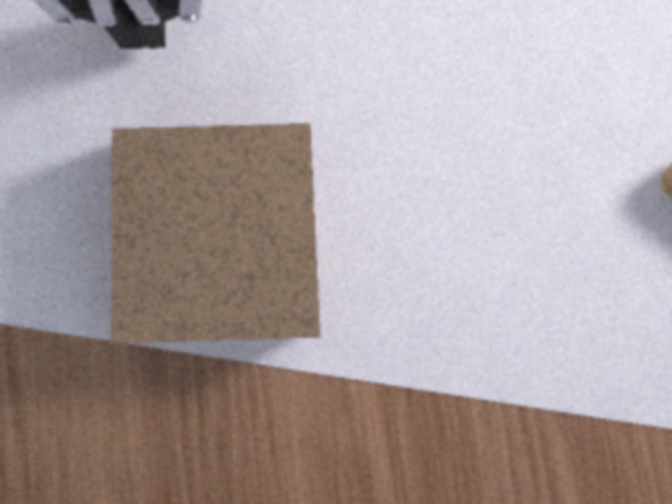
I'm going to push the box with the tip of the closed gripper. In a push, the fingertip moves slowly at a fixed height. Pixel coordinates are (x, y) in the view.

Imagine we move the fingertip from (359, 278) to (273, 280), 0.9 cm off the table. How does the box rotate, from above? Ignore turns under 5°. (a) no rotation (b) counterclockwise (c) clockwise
c
